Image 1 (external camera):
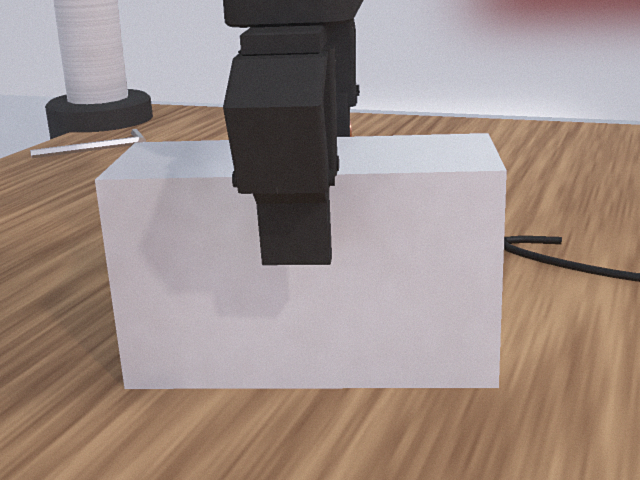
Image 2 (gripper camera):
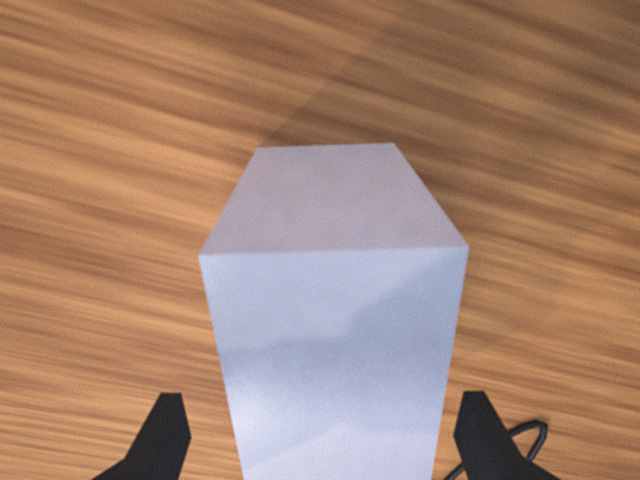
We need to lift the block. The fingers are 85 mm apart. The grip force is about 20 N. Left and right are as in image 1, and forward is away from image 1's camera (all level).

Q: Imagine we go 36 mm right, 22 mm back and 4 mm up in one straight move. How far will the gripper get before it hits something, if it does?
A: About 29 mm
